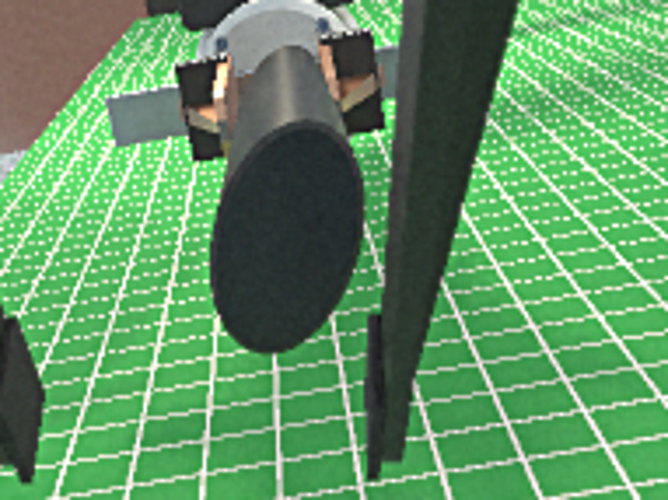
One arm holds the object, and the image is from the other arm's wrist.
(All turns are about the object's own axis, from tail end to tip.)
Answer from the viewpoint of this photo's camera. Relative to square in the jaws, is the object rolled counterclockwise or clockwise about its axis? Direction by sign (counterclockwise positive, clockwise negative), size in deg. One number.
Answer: -25

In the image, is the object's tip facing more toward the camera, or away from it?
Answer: toward

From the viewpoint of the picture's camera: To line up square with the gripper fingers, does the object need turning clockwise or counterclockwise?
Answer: counterclockwise
